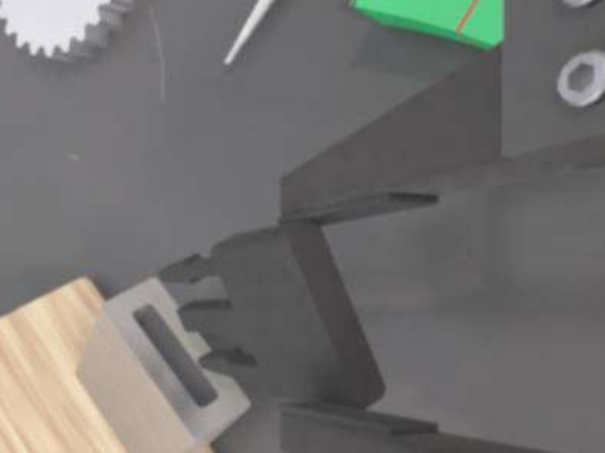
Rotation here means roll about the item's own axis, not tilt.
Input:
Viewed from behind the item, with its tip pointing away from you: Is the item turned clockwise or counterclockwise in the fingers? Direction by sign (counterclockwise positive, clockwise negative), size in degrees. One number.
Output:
+26

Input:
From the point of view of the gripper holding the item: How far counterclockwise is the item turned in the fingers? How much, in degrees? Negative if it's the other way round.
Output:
+26

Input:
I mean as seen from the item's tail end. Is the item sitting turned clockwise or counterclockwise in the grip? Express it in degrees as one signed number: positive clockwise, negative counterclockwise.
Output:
-26
